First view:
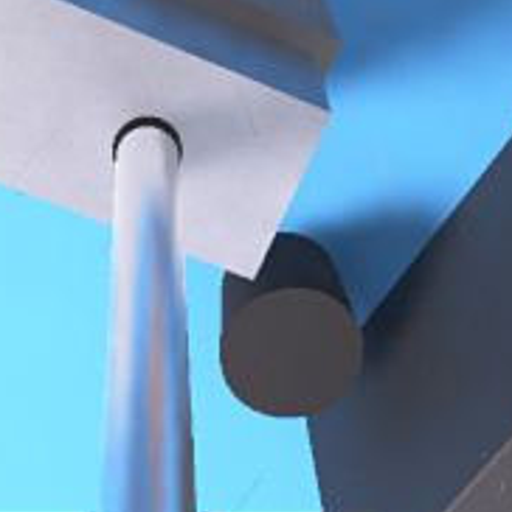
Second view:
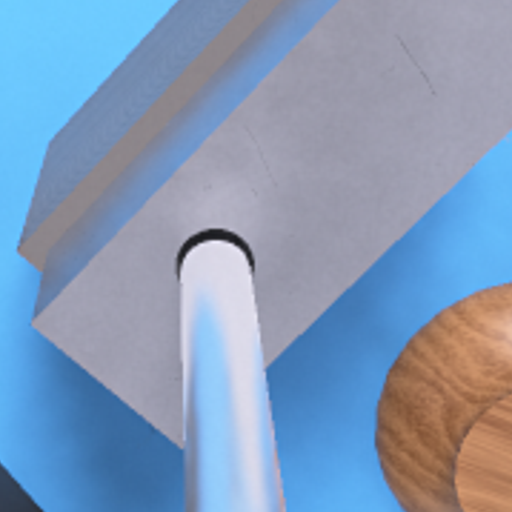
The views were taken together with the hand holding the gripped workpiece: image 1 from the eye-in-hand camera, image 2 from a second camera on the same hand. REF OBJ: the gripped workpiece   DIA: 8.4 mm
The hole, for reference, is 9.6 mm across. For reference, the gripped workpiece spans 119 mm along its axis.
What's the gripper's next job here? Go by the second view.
It's lined up and straight, so push it straight in.
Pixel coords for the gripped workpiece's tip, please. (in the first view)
[147, 158]
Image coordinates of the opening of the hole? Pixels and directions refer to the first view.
[147, 151]
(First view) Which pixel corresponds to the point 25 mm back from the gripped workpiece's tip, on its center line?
[147, 228]
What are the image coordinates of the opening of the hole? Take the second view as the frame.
[215, 266]
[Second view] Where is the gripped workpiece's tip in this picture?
[215, 273]
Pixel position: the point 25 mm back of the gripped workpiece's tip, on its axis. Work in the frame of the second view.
[222, 355]
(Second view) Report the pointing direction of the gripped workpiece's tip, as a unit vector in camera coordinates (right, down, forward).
[0.00, -0.38, 0.92]
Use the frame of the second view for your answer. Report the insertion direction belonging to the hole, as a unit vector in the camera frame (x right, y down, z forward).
[0.00, -0.38, 0.92]
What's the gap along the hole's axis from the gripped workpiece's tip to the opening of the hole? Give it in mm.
2.6 mm
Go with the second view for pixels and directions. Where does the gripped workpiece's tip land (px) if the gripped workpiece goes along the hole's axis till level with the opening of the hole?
[214, 266]
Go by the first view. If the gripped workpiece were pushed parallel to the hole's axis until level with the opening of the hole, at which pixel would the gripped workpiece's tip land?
[147, 151]
